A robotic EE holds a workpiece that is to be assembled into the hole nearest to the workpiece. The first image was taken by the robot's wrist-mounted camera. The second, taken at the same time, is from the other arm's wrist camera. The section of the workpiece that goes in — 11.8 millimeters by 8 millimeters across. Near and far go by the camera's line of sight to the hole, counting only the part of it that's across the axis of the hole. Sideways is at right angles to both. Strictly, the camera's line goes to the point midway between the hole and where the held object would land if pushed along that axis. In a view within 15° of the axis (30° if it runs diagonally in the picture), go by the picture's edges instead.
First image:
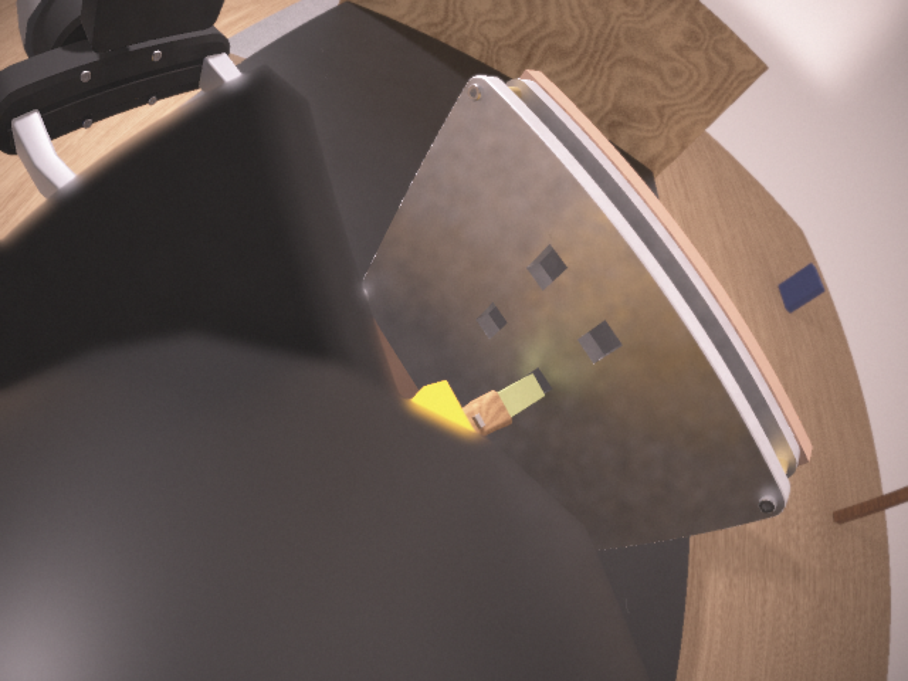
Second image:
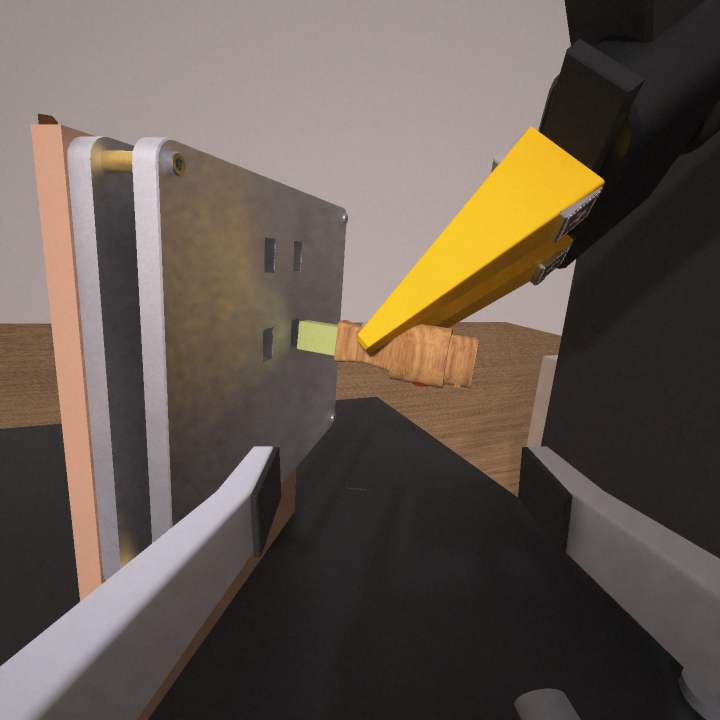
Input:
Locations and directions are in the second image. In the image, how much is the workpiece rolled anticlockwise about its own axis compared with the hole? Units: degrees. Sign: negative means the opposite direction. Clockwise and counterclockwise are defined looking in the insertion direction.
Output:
-4
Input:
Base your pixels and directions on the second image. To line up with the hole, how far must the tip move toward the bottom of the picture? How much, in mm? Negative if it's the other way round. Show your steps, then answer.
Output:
Tip at x=301, y=334, hole at x=294, y=333
Gap along the axis ≈ 3.2 mm
Pushed straight in, it lands at x=294, y=333
Its miss has a component of 0.1 px toward the top of the picture
Scale that way ≈ 2.33 px/mm
Offset = 0.1 / 2.33 = 0.0 mm
=> 0.0
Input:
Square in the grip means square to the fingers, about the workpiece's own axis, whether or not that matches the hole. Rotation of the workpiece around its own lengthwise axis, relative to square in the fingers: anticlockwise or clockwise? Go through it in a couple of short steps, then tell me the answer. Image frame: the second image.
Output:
Across its tip, its midline runs from x=300, y=347 to x=303, y=321
Square in the fingers, that would run from x=298, y=346 to x=305, y=322
So it's rolled about 24° anticlockwise
=> anticlockwise
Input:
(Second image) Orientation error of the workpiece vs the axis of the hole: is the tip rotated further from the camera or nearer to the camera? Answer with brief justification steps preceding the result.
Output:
If it were straight, the workpiece would be seen about 69° from end-on
It's seen about 66° from end-on
Its tail end leans 69 - 66 = 3° nearer to the camera, so its tip points further from the camera
=> further
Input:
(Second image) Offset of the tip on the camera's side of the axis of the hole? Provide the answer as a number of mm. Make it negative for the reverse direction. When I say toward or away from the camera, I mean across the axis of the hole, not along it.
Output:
0.0
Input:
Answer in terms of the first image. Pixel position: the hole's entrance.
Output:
x=534, y=384
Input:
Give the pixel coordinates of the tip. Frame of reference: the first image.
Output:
x=528, y=389
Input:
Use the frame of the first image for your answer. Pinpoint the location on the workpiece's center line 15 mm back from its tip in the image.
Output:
x=496, y=408
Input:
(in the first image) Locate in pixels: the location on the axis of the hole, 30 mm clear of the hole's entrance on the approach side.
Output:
x=471, y=429
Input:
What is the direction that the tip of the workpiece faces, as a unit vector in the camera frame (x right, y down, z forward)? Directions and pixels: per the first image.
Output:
[0.76, -0.33, 0.57]
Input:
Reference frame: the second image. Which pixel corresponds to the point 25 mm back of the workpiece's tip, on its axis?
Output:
x=357, y=343
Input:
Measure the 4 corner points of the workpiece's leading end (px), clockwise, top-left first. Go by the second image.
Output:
x=299, y=321, x=306, y=320, x=304, y=346, x=296, y=348
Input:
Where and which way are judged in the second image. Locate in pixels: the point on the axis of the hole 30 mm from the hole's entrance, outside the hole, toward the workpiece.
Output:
x=362, y=341
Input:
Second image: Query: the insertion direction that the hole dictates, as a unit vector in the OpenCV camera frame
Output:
[-0.97, -0.13, 0.22]
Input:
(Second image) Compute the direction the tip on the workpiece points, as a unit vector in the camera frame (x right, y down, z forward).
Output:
[-0.95, -0.17, 0.27]
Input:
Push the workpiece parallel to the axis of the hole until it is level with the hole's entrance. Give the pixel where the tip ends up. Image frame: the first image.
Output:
x=534, y=384
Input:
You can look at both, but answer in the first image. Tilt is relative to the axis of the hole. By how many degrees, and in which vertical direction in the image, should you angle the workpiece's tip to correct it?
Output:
3° up
